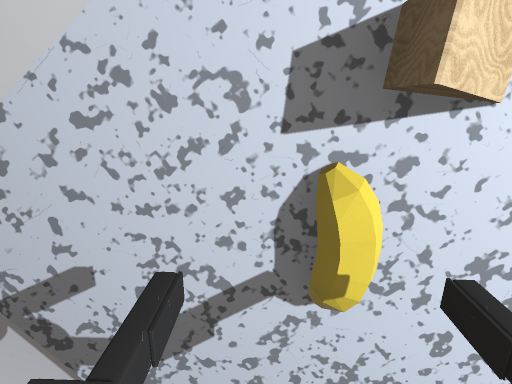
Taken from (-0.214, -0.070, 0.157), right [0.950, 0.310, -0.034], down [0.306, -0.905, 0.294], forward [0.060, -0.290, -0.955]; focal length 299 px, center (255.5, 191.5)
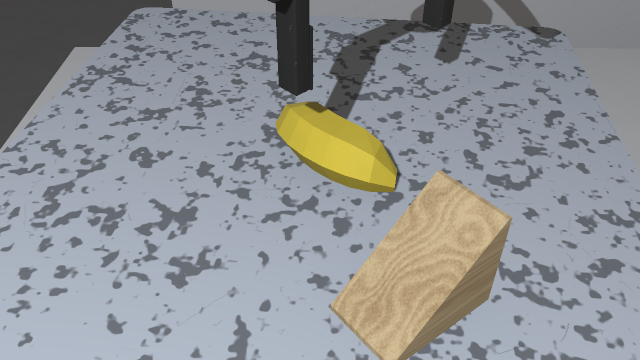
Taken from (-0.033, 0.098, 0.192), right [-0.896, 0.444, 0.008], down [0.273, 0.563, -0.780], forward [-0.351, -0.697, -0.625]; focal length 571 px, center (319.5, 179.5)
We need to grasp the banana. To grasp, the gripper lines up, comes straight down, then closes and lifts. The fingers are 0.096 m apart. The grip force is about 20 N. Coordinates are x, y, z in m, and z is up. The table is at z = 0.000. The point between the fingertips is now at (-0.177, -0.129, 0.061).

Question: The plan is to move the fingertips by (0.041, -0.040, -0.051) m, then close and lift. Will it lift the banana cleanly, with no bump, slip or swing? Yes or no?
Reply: No

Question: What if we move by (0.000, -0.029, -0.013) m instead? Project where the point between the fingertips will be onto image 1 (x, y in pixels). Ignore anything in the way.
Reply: (283, 323)

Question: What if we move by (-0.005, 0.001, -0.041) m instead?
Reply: (290, 235)

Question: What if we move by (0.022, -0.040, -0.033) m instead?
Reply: (314, 324)

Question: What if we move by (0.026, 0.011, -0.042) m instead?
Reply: (355, 234)
